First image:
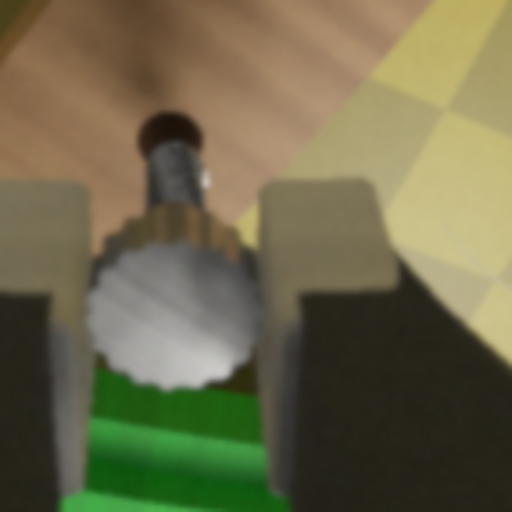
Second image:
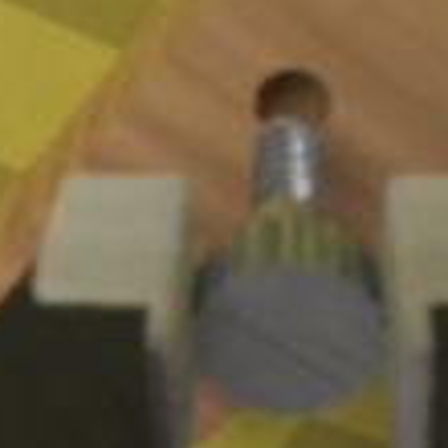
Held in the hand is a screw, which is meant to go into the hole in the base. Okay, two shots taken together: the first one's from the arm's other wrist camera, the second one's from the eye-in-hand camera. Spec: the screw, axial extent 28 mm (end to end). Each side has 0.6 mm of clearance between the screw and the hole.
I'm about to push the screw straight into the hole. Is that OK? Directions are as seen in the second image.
Yes. It's lined up and straight, so slide it straight in.
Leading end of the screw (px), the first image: (175, 168)
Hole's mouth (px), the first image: (170, 141)
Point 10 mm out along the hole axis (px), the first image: (170, 183)
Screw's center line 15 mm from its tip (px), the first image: (175, 240)
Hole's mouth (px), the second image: (292, 103)
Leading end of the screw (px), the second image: (287, 144)
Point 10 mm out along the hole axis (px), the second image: (293, 159)
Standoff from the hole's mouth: 7.0 mm
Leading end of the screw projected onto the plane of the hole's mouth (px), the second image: (287, 105)
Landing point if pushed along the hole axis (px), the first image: (174, 139)
